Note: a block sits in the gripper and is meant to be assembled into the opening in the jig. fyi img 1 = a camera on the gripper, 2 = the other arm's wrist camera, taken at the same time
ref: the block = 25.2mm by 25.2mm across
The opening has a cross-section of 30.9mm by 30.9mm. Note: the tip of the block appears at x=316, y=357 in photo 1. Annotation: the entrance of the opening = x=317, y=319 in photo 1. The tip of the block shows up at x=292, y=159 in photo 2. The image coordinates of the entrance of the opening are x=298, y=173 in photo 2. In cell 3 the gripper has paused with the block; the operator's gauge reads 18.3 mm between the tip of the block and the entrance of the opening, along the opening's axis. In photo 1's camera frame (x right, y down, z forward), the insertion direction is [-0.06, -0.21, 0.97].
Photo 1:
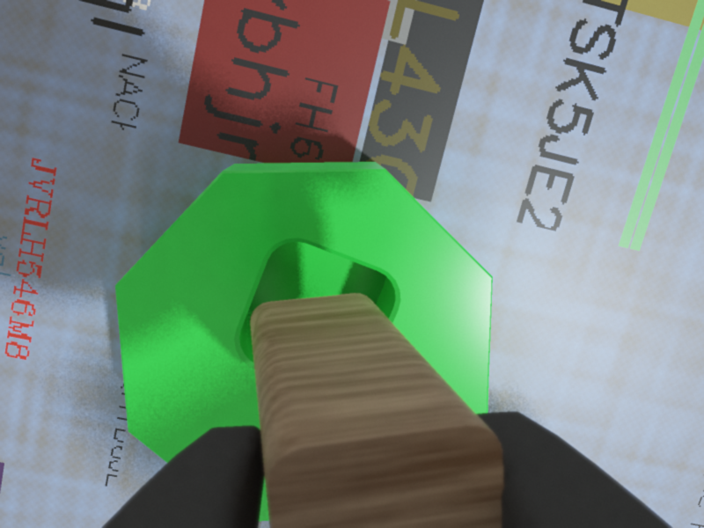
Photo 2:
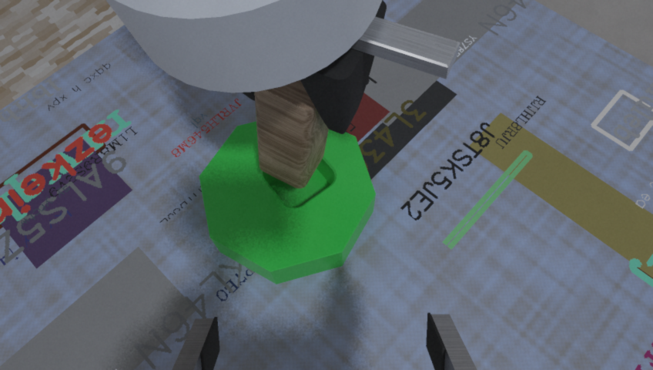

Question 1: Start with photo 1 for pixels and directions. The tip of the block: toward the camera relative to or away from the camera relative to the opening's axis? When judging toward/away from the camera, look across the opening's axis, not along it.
Away
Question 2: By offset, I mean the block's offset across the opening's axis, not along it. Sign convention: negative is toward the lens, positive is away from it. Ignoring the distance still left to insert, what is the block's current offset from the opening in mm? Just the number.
2.4
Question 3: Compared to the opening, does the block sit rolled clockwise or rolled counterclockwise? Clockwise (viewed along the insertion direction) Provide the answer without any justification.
Counterclockwise
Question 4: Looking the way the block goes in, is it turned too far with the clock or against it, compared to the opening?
Against it
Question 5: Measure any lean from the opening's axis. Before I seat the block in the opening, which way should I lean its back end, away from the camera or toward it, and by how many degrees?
Away from the camera, by 2.7 degrees.
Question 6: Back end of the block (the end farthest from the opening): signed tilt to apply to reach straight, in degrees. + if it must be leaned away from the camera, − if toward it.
2.7°
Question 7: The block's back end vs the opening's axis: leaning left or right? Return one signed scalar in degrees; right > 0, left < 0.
+6.7
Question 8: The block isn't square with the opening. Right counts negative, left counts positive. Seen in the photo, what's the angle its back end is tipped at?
-6.7°
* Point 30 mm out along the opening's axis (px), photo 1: x=318, y=367
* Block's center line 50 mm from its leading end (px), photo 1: x=363, y=474
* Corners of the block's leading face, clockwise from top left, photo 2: x=281, y=128, x=326, y=150, x=302, y=191, x=256, y=167
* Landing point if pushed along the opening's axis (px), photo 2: x=295, y=176
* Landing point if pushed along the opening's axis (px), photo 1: x=316, y=329
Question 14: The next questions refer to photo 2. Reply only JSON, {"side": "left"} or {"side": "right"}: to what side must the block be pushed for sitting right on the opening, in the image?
{"side": "right"}
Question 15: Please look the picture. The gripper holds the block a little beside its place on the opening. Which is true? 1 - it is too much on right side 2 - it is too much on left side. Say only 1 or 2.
2
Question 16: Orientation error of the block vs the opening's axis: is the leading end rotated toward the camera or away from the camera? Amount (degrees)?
Away, 2.3°
